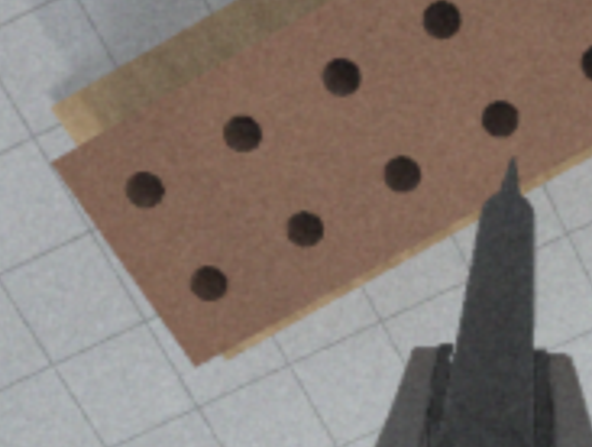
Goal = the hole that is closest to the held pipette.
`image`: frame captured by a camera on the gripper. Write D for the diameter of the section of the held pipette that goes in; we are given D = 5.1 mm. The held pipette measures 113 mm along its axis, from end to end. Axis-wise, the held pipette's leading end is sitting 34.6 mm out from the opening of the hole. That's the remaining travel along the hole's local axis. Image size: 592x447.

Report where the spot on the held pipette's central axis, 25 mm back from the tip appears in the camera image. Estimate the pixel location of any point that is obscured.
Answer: [509, 194]
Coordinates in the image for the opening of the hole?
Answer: [500, 119]
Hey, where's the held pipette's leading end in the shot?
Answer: [512, 159]
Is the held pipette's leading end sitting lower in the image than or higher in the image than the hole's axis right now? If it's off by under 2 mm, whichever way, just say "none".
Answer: none
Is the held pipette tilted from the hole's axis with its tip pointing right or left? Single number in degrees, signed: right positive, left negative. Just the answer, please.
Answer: +1.6
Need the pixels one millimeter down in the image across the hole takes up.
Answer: 4.5
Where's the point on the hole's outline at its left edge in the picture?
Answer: [481, 119]
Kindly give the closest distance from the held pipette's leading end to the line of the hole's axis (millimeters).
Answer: 2.7
